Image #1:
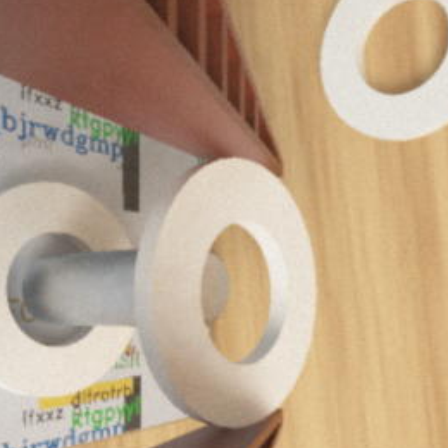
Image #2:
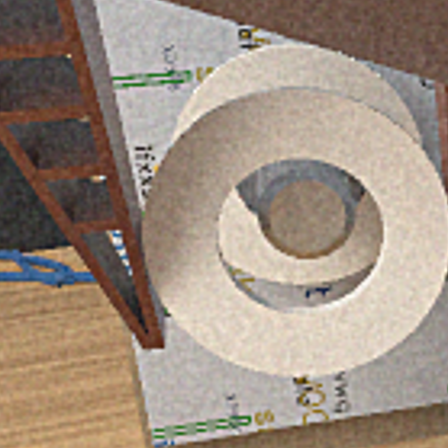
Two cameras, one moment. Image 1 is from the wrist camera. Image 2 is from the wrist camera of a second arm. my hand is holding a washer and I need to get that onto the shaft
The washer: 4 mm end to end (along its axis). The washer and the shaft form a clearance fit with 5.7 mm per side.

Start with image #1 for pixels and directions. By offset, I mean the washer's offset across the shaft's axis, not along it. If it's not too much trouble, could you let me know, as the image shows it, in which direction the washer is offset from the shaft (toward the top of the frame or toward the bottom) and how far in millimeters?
Toward the bottom of the frame, 1 mm
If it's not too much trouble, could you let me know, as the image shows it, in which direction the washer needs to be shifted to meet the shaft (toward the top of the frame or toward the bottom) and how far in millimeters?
Toward the top of the frame, 1 mm
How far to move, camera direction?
2 mm toward the camera.
